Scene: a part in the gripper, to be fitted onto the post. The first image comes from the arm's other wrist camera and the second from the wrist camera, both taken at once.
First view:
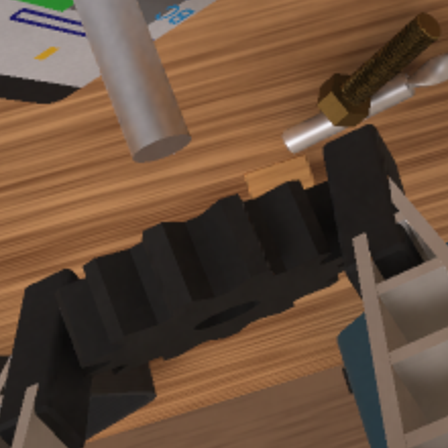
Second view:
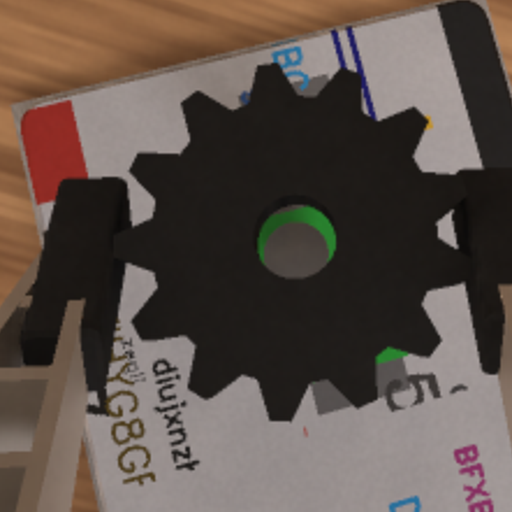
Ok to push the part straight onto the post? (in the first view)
Yes. It's lined up and straight, so push it straight on.
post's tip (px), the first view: (162, 148)
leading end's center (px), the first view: (199, 247)
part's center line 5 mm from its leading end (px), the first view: (214, 283)
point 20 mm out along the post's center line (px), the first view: (218, 294)
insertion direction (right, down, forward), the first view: [-0.38, -0.89, 0.25]
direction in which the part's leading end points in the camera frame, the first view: [-0.40, -0.88, 0.26]
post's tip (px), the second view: (296, 254)
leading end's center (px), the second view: (297, 243)
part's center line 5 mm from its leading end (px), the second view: (296, 239)
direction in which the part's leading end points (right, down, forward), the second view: [-0.09, 0.20, 0.98]
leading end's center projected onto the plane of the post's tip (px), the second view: (297, 254)
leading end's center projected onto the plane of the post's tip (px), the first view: (161, 149)
